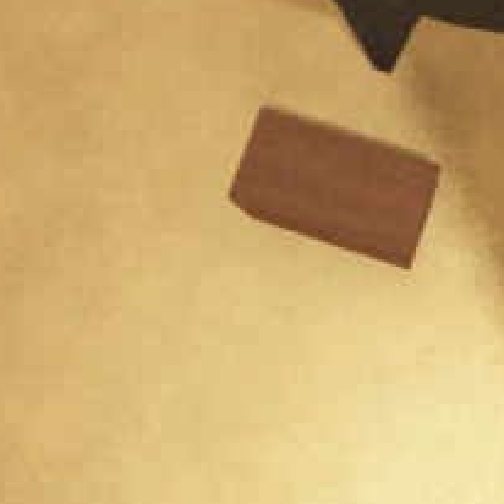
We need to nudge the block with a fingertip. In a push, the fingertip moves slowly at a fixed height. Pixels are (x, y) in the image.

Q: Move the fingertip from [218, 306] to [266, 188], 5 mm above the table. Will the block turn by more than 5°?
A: Yes
